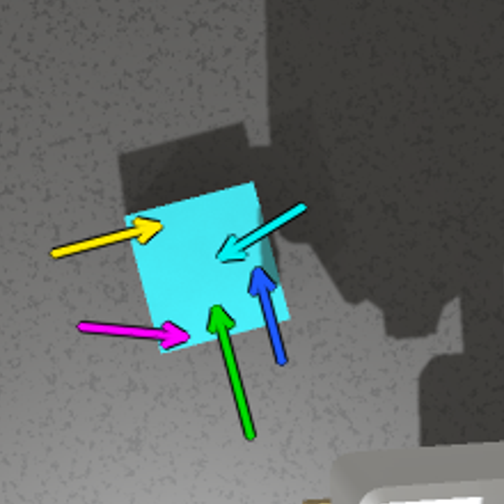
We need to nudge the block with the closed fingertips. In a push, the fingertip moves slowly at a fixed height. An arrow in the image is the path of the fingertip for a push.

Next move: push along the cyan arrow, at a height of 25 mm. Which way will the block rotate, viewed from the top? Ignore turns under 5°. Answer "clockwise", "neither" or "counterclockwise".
neither
